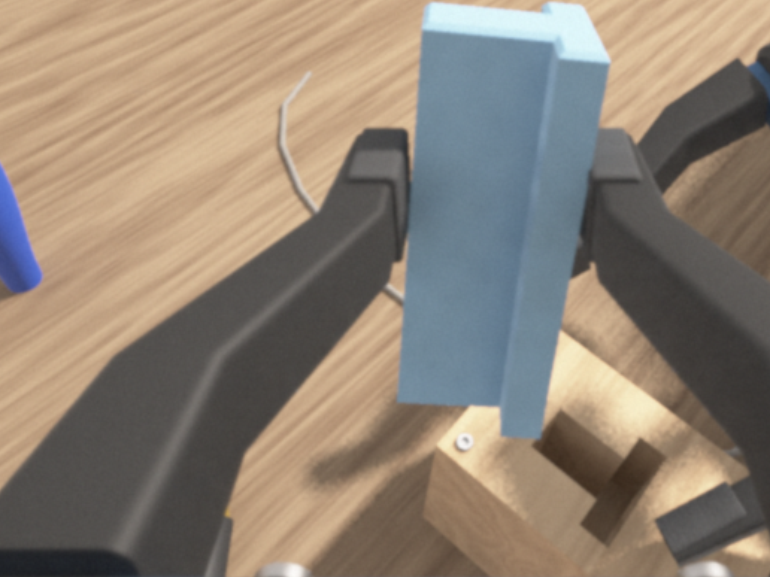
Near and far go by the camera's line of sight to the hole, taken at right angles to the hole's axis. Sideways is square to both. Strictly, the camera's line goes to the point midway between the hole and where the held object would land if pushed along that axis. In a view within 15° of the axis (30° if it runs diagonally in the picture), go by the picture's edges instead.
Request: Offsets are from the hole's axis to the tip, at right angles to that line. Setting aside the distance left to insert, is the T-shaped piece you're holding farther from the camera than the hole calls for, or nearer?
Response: Nearer
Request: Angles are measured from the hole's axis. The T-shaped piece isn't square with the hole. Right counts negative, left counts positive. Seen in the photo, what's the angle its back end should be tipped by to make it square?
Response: -10°
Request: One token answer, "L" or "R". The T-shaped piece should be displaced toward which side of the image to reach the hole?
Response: R
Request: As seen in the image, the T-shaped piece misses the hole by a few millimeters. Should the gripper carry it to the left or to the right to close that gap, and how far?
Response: To the right, 35.7 mm
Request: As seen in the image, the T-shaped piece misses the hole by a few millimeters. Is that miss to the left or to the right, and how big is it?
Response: To the left, 35.7 mm
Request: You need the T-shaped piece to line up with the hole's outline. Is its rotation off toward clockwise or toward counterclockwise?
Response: It's off toward counterclockwise.
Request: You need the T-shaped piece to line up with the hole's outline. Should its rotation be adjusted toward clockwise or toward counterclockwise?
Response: It should be adjusted toward clockwise.
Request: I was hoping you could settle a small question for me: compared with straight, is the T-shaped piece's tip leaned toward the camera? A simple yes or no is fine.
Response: Yes
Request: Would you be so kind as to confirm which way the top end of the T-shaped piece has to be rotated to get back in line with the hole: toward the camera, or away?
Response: Toward
